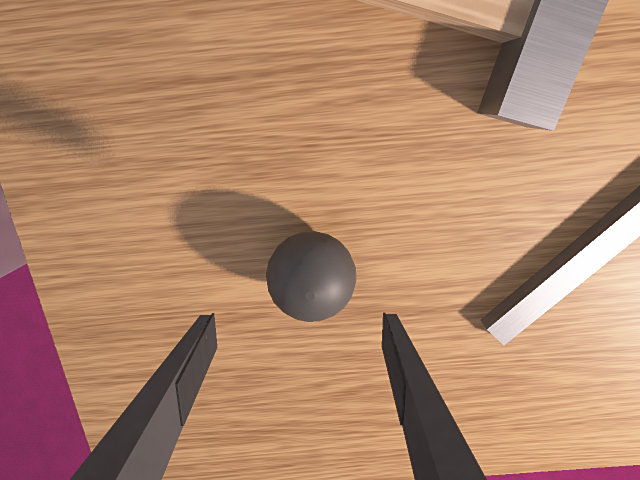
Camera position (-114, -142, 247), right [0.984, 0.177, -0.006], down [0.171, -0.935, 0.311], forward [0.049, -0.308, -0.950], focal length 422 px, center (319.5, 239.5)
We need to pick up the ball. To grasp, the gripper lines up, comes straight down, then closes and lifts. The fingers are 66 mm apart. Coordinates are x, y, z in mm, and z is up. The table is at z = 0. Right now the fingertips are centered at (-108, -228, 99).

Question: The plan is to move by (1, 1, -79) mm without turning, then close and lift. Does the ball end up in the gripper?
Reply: Yes.
